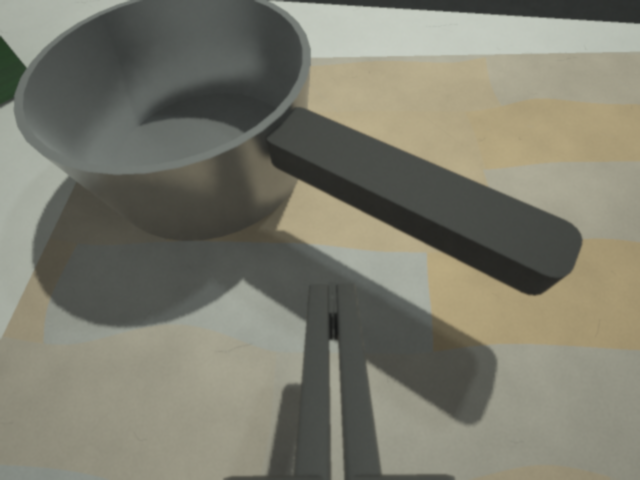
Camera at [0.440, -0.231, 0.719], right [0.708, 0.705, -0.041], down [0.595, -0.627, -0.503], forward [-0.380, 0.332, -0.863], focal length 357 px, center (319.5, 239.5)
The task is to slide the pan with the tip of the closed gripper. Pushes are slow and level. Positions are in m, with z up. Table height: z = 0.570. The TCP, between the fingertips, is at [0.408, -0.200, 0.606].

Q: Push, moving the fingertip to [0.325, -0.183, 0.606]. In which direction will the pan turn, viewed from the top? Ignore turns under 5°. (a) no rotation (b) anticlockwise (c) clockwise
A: a
